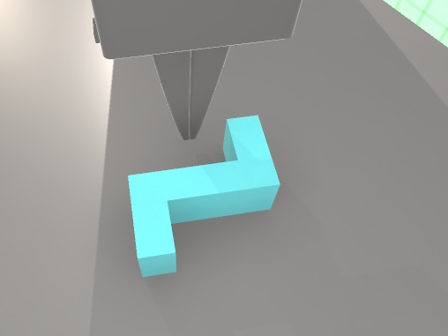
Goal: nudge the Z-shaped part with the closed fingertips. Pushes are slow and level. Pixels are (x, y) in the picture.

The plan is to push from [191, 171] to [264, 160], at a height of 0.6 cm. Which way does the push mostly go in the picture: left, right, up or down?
right

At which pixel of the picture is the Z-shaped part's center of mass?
[202, 193]

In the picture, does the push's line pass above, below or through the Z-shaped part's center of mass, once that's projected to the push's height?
Above it

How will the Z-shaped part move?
It slides, and turns clockwise by about 15° (seen from above).
